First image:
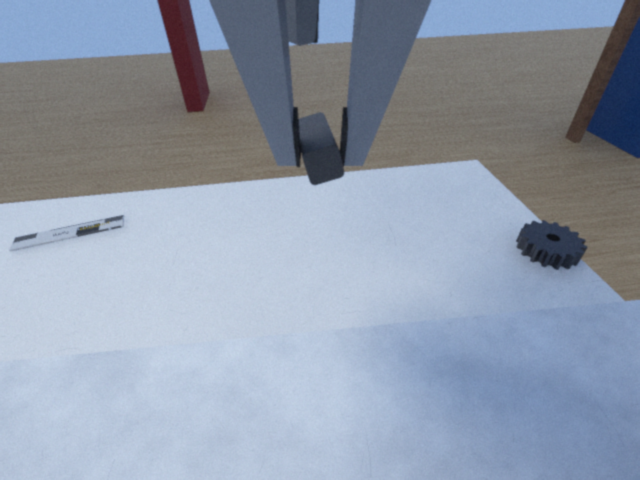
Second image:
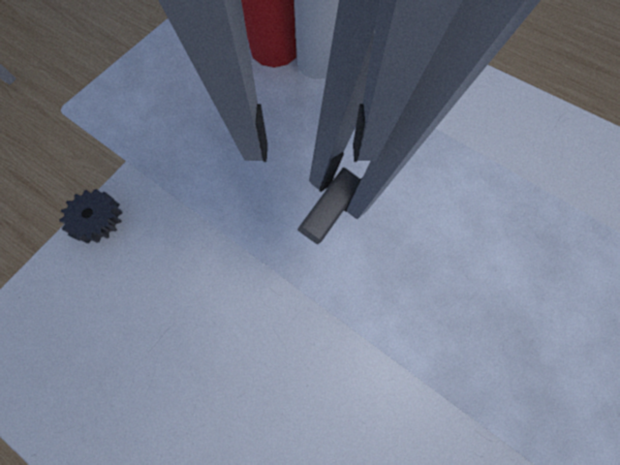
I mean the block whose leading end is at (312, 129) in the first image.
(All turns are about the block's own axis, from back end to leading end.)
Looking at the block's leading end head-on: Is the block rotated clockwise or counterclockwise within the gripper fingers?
Clockwise
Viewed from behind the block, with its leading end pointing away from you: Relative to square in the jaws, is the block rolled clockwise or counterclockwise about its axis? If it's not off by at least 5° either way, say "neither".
Counterclockwise
